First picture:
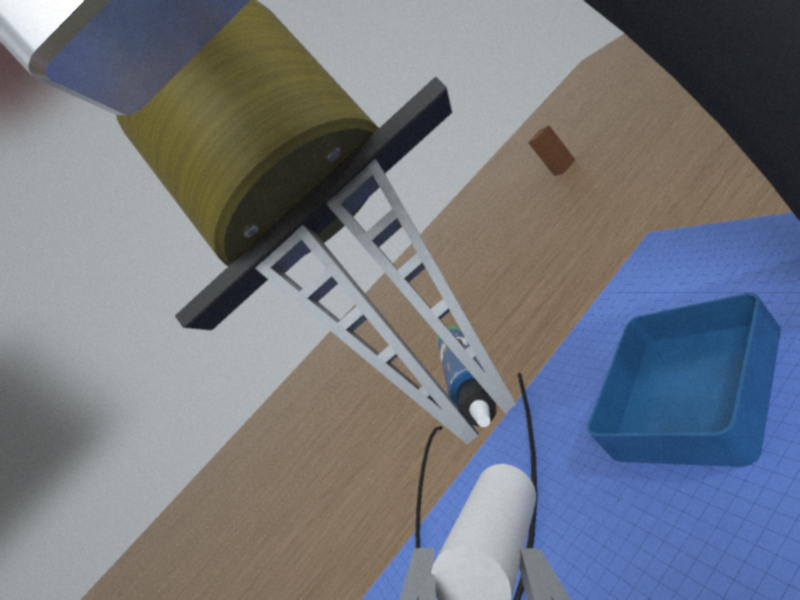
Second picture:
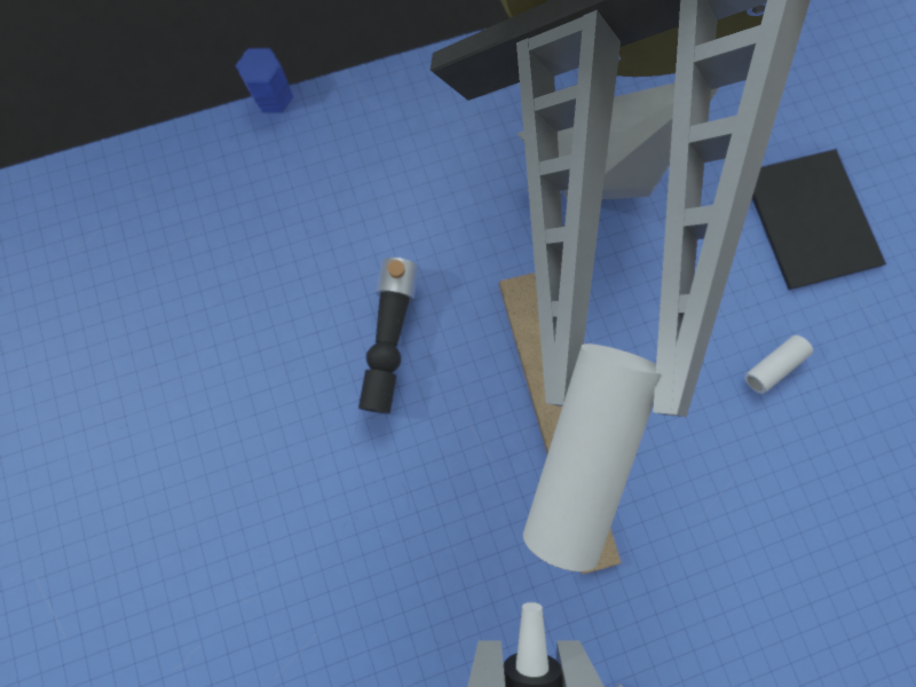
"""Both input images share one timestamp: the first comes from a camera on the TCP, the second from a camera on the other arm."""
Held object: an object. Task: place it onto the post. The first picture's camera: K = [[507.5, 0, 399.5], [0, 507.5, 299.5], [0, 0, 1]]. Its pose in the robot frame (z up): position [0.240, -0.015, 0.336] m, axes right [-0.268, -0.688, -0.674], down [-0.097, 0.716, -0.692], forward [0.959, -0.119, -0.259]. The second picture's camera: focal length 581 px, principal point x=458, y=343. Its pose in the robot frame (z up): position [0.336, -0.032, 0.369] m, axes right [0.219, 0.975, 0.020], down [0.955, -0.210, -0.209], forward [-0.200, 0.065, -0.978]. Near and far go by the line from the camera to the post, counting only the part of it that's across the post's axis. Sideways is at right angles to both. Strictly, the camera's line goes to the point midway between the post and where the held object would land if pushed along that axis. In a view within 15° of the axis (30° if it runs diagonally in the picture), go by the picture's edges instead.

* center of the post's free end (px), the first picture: x=483, y=421
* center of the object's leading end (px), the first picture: x=506, y=492
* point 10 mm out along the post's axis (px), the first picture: x=488, y=433
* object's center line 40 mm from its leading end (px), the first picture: x=470, y=583
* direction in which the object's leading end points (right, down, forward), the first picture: [0.36, -0.09, 0.93]
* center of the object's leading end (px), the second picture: x=560, y=547
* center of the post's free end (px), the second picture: x=532, y=607
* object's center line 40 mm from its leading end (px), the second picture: x=621, y=361
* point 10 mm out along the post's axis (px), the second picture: x=532, y=549
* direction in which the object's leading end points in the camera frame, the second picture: [-0.25, 0.94, 0.23]
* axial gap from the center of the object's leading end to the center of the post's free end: 4.0 mm
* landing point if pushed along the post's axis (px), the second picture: x=560, y=567
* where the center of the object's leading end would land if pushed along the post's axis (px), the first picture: x=503, y=485
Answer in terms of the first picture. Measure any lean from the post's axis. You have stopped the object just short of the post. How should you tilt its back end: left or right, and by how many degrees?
Right, 18°
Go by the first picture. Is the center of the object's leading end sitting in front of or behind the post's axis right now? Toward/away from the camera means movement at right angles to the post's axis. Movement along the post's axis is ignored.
behind
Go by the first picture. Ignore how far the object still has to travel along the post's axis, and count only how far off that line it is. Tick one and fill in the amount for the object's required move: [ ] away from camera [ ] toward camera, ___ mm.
Toward camera, 18.7 mm
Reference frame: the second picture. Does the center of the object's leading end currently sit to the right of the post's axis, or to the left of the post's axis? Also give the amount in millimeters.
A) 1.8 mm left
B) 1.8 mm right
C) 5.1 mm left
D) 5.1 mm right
D
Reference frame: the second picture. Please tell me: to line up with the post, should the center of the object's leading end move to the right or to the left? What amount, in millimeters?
left, 5.1 mm
